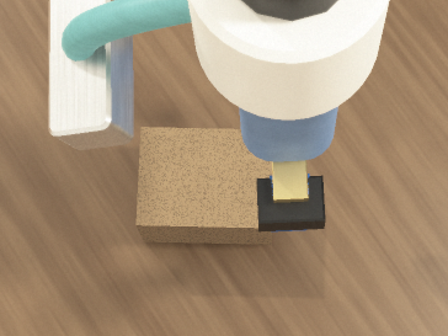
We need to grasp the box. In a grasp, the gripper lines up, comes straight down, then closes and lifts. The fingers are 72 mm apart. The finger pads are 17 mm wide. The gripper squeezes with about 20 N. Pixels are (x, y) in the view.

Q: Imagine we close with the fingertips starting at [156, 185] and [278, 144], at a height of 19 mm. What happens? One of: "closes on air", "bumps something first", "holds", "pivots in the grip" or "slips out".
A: bumps something first
